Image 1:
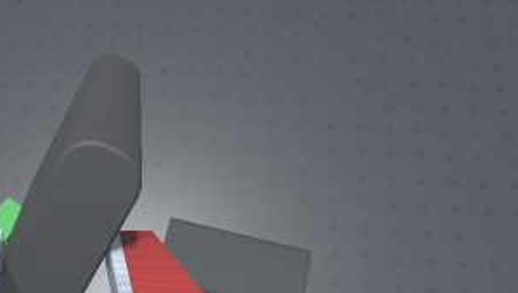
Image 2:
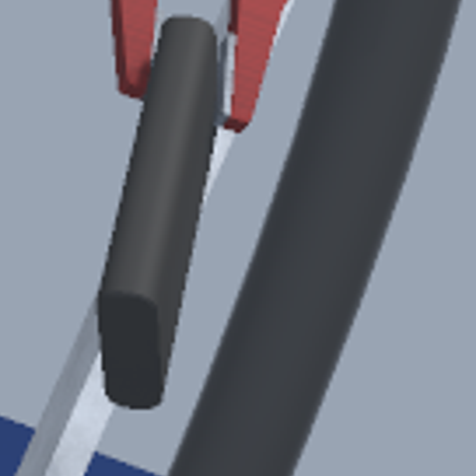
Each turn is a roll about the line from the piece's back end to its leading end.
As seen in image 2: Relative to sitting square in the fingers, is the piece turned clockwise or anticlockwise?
Anticlockwise
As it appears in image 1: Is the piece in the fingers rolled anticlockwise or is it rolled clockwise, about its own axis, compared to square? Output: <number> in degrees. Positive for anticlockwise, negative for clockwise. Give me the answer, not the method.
-25.6
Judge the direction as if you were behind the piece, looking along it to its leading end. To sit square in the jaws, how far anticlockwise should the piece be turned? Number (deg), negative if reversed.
+25.6
